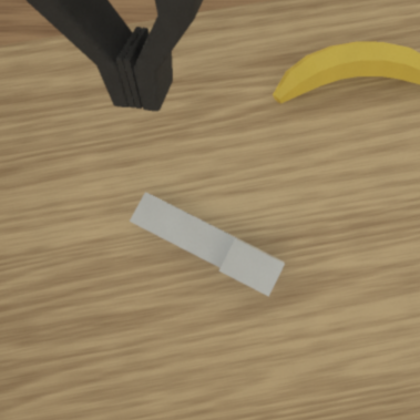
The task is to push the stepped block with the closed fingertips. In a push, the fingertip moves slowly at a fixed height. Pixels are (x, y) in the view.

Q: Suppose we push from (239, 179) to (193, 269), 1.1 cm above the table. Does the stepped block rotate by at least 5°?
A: Yes.
